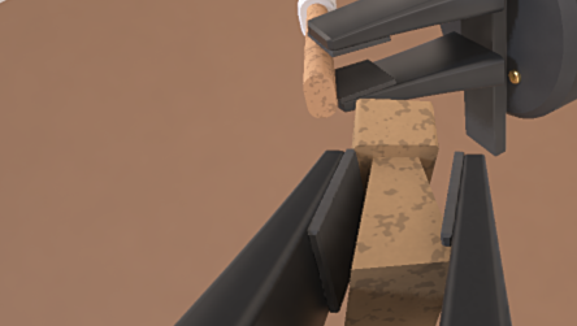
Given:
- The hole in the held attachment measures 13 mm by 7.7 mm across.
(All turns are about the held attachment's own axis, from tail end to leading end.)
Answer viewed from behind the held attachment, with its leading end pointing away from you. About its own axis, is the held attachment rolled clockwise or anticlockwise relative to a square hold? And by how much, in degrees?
clockwise, 14°
